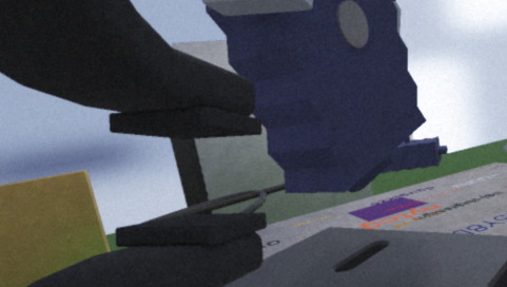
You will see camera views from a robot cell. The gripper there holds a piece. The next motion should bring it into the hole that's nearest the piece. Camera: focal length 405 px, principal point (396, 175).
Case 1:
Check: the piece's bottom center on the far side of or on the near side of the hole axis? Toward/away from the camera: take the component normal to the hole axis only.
far side

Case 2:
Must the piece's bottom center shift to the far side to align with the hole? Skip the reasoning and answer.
no

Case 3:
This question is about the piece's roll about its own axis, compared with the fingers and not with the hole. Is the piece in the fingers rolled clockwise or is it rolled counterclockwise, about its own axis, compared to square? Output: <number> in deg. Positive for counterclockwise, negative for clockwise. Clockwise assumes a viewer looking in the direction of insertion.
-19

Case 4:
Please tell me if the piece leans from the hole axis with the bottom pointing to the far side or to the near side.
far side

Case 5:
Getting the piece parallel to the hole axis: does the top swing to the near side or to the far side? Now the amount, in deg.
far side, 12 degrees

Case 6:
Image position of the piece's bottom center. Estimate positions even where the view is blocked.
(370, 175)

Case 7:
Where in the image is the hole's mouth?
(362, 255)

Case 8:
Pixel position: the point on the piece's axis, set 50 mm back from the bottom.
(324, 39)

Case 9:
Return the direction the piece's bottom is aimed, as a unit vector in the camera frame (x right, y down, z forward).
[0.28, 0.89, 0.37]

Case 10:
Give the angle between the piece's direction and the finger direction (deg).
29 degrees

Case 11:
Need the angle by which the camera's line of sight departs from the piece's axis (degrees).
69 degrees

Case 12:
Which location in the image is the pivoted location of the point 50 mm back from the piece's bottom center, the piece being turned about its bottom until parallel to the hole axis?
(347, 37)

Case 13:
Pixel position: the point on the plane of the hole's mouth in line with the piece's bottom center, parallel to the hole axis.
(382, 242)

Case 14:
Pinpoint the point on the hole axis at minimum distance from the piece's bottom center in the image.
(349, 183)
